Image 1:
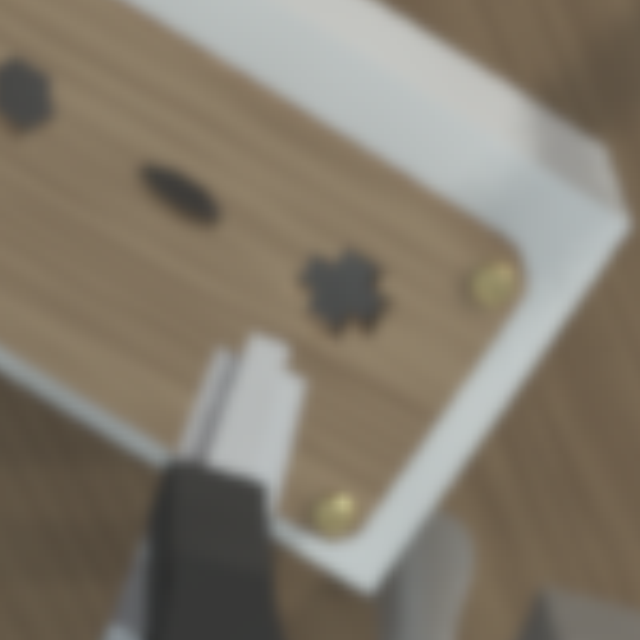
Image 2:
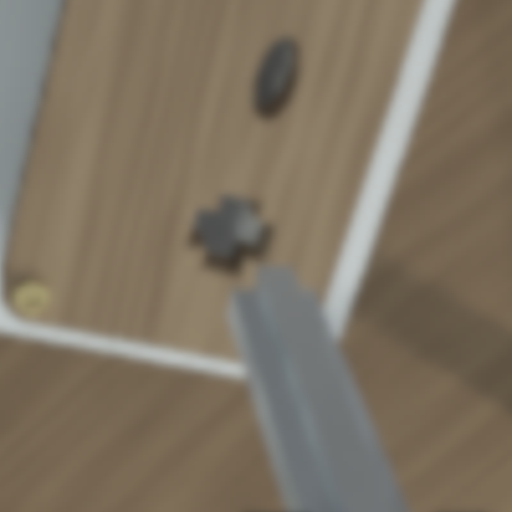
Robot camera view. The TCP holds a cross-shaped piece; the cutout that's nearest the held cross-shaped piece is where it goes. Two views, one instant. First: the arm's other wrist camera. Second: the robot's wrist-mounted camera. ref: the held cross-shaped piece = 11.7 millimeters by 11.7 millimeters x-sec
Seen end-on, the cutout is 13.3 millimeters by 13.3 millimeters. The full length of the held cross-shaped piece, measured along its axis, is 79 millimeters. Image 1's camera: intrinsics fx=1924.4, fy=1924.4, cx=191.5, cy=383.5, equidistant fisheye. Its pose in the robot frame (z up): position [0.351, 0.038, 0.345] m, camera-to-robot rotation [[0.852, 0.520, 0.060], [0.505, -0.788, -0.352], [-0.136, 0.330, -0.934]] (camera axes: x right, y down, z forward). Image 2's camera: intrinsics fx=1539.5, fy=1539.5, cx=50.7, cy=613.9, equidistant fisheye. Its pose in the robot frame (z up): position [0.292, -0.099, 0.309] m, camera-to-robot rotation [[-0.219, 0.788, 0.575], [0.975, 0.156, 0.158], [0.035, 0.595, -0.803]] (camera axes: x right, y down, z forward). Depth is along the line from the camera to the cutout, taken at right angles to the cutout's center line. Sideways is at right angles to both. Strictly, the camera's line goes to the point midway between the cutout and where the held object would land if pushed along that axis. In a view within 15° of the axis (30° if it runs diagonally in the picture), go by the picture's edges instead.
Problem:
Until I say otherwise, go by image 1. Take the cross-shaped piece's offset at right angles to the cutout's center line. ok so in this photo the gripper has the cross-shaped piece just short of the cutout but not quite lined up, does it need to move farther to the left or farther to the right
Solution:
farther to the right

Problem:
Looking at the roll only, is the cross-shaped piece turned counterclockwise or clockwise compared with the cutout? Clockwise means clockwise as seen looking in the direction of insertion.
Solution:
Counterclockwise

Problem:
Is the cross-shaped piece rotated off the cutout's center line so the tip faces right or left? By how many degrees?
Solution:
0°

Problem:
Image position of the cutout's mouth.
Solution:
(339, 296)

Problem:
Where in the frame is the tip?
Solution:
(256, 380)

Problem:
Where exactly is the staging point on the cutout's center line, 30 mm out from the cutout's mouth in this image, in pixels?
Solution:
(325, 360)

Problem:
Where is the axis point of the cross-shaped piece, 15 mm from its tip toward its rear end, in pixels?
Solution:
(243, 421)

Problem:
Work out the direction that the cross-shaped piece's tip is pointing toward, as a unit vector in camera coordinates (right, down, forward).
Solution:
[0.14, -0.33, 0.93]

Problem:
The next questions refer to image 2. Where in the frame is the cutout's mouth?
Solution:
(230, 234)

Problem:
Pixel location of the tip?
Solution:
(270, 303)

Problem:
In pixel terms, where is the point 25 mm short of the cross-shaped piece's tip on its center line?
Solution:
(301, 387)

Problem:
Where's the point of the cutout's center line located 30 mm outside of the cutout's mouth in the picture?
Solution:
(257, 311)

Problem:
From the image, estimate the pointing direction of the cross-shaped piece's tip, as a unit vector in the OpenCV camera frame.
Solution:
[-0.03, -0.60, 0.80]

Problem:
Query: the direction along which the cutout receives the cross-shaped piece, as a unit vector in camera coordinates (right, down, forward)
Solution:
[-0.03, -0.60, 0.80]

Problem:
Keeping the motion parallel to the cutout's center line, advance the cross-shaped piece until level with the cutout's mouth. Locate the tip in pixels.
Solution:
(227, 190)

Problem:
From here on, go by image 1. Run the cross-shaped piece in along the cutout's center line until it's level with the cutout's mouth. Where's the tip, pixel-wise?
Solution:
(287, 283)
